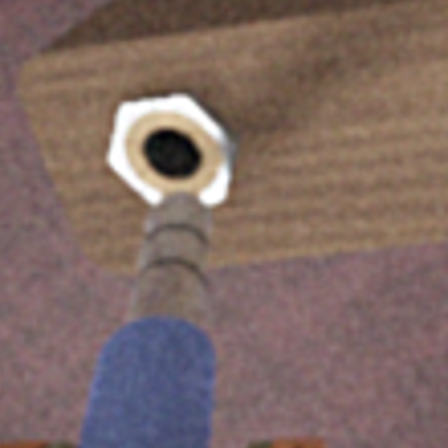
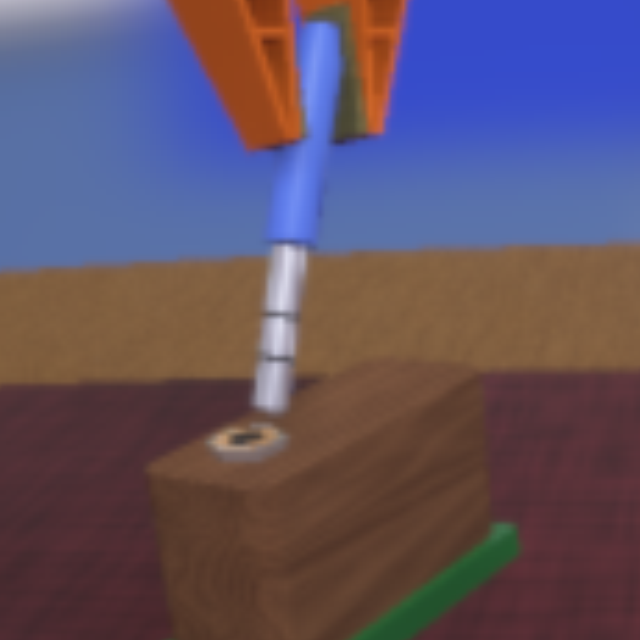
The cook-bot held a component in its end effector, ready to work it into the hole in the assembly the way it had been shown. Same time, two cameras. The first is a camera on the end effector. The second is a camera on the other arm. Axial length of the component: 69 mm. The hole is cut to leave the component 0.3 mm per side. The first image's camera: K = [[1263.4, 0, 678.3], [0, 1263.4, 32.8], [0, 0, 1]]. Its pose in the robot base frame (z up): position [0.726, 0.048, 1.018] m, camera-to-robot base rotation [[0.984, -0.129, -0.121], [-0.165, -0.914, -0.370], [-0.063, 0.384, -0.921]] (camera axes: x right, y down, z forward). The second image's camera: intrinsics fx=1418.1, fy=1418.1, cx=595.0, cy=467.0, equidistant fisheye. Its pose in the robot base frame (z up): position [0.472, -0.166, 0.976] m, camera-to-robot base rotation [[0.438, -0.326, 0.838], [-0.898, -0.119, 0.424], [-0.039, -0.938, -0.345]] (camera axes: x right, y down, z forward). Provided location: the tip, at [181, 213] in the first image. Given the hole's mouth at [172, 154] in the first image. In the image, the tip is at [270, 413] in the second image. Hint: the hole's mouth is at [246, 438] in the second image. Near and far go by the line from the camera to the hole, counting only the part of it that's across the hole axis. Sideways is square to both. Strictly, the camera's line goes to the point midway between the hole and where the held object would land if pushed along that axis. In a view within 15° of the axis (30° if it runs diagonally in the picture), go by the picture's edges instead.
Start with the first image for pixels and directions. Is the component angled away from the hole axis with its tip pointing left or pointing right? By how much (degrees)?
left, 12°

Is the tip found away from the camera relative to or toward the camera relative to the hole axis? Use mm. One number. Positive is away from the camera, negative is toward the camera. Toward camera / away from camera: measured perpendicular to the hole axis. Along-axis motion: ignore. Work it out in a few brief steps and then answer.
The first image: tip at [181, 213], hole at [172, 154]
The second image: tip at [270, 413], hole at [246, 438]
Let g be the gap along the axis, d the offset away from the first image's camera, and s the offset to the right in the first image
s ≈ 4.8 mm
In the first image it looks 4.2 mm out along the axis: 0.61 g + 0.79 d - 0.02 s = 4.2
In the second image it looks 3.8 mm out along the axis: 0.95 g - 0.31 d - 0.02 s = 3.8
Solving: g = 4.7 mm, d = 1.8 mm
=> +1.8

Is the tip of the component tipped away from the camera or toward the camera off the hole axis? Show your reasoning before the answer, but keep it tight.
Tip at [181, 213]
30 mm back along its center line: [157, 364]
If it were straight, that would be at [32, 392]
The difference has a component of 77.0 px toward the camera
At about 9.04 px/mm, that's 77.0 / 9.04 = 8.5 mm
Its rear end leans asin(8.5 / 30) = 16° that way, so its tip points away from the camera
=> away

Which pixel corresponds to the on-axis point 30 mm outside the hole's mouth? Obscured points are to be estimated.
[25, 314]

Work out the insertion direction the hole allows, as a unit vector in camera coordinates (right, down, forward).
[0.06, -0.38, 0.92]

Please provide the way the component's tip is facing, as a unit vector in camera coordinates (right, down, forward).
[-0.29, -0.31, 0.91]

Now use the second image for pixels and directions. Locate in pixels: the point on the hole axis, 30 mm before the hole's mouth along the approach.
[227, 272]

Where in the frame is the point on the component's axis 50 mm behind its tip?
[305, 131]

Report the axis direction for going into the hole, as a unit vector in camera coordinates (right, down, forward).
[0.04, 0.94, 0.35]

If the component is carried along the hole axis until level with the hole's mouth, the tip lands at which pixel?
[273, 438]

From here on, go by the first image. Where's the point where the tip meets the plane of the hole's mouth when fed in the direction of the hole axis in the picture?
[199, 191]

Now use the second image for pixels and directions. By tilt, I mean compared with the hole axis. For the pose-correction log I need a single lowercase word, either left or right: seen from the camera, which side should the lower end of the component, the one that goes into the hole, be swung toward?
right

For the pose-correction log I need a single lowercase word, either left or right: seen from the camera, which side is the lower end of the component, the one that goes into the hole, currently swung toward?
left

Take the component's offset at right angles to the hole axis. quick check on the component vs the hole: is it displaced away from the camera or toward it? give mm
toward the camera, 2.1 mm

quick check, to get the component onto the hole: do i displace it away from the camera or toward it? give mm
away from the camera, 2.1 mm
